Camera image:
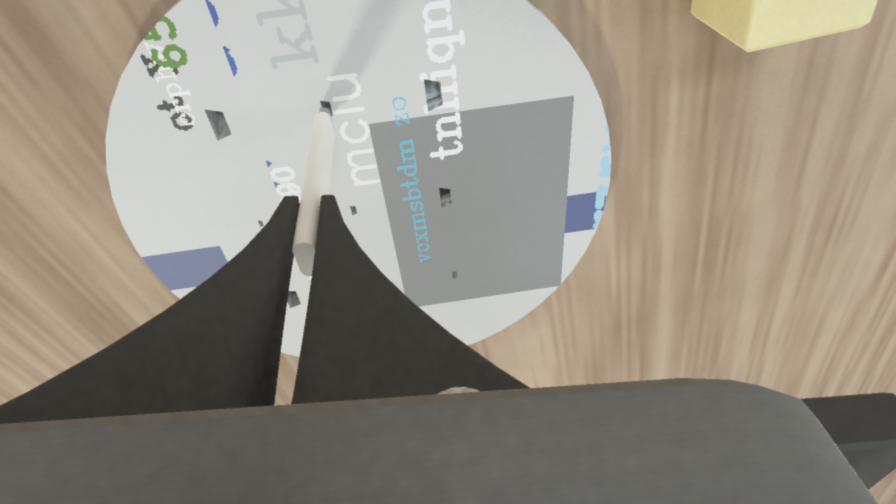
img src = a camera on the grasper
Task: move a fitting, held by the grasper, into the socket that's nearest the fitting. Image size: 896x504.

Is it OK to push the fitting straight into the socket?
Not yet. Move the fitting 0.9 mm to the near side. Then guide it straight in.
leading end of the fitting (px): x=326, y=114
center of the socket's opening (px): x=326, y=109
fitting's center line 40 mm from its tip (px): x=311, y=224
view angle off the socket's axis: 26.1 degrees
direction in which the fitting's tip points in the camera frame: [-0.12, -0.65, 0.75]
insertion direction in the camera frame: [-0.11, -0.65, 0.75]
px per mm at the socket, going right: 4.7
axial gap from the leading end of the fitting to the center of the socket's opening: 0.9 mm
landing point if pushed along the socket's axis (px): x=326, y=113
